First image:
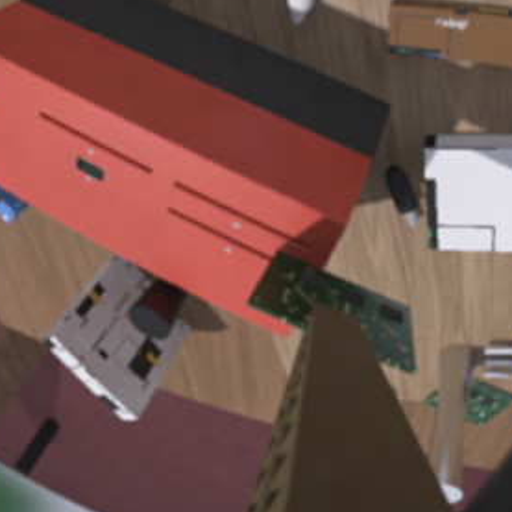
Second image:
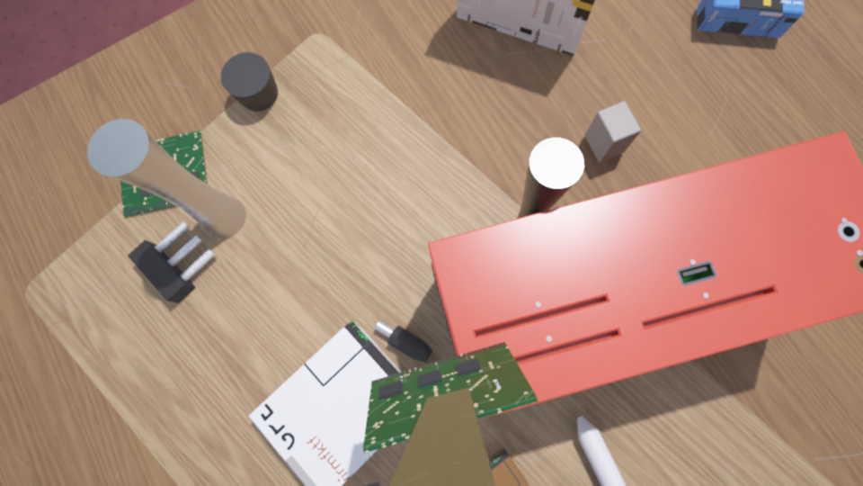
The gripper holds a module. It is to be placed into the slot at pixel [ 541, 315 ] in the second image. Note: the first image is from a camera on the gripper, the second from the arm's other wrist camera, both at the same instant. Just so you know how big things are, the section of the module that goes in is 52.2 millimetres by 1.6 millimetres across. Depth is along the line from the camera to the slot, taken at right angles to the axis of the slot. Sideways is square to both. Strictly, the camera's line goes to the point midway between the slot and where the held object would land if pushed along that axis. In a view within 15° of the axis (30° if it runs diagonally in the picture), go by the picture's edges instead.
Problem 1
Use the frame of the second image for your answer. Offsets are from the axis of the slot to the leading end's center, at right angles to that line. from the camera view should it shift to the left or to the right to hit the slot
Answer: to the right
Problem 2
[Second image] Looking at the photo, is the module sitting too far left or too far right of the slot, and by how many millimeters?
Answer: Too far left, 39 mm
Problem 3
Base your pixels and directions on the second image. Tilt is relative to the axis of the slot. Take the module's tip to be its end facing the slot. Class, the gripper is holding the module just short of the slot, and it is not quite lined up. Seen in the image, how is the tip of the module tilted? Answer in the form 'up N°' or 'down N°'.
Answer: up 23°
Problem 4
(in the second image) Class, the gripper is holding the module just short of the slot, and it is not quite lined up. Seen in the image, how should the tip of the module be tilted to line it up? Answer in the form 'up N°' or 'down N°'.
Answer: down 23°
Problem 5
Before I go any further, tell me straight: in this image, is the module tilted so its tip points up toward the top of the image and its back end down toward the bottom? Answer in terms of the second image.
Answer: Yes
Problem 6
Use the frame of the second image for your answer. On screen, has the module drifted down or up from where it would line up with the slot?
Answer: Down
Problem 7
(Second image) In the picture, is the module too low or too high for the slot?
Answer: It's too low in the picture.
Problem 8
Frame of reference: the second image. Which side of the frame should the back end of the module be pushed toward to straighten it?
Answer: Left
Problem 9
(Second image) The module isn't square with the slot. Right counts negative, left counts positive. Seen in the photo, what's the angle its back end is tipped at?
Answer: -6°
